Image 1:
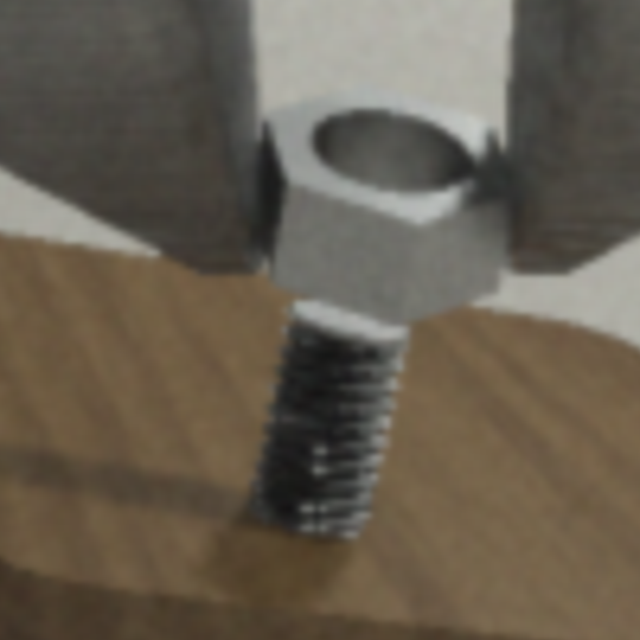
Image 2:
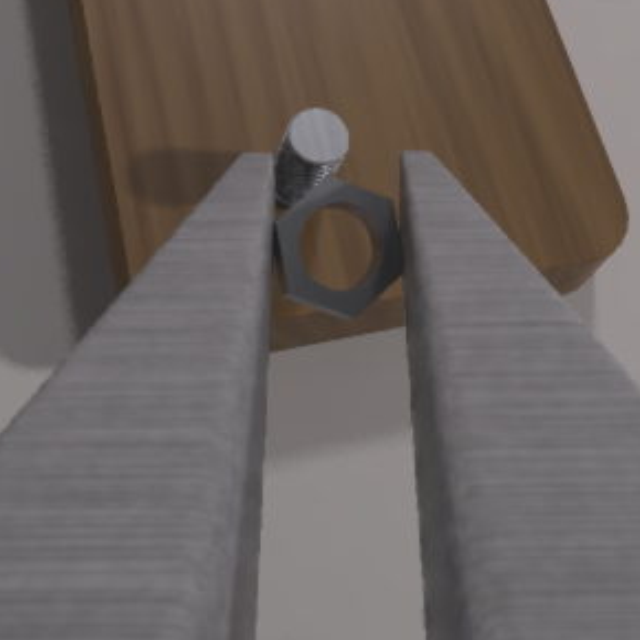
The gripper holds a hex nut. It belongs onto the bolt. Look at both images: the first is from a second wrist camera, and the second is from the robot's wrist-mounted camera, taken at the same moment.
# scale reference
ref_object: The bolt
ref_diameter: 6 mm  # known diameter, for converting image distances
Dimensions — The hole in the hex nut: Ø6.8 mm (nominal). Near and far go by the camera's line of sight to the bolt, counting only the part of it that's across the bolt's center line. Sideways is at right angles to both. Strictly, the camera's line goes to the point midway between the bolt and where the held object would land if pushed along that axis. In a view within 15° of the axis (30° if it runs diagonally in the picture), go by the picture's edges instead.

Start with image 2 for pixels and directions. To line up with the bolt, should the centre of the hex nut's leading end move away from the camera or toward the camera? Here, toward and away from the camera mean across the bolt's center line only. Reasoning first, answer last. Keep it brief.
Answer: Image 2: leading end at (331, 250), bolt at (319, 135)
Image 1: leading end at (372, 258), bolt at (349, 317)
Let g be the gap along the axis, d the offset away from image 2's camera, and s the offset to the right in image 2
s ≈ 5.3 mm
In image 2 it looks -8.0 mm out along the axis: 0.49 g + 0.87 d - 0.04 s = -8.0
In image 1 it looks 2.6 mm out along the axis: 0.97 g + 0.21 d - 0.09 s = 2.6
Solving: g = 5.8 mm, d = -12.2 mm
Answer: away
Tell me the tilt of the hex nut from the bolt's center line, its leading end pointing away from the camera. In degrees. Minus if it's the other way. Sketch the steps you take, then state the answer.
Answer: Leading end at (331, 250)
10 mm back along its center line: (352, 241)
If it were straight, that would be at (358, 199)
The difference has a component of 36.8 px toward the camera
At about 12.01 px/mm, that's 36.8 / 12.01 = 3.1 mm
Its top leans asin(3.1 / 10) = 18° that way, so its leading end points away from the camera
Answer: +18
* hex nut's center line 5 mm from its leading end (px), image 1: (392, 153)
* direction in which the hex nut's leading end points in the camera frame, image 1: [-0.16, 0.77, 0.62]
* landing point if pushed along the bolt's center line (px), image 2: (317, 276)
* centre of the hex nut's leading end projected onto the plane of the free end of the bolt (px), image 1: (342, 391)
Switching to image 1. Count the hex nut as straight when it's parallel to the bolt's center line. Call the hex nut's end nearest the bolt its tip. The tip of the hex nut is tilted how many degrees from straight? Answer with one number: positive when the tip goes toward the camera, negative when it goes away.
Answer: -19°
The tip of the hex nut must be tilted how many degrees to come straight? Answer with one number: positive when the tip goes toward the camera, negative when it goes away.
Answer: +19°
